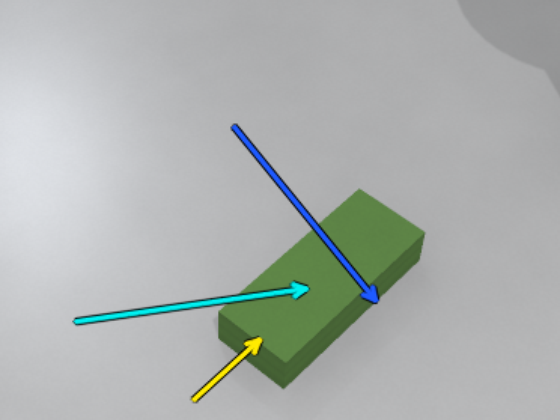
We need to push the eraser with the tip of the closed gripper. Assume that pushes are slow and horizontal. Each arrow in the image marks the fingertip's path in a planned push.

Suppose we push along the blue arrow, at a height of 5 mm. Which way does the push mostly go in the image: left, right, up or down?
down

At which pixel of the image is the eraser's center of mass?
(323, 284)

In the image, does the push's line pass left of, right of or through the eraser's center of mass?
Right of it

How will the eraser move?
It slides, and turns clockwise by about 60° (seen from above).
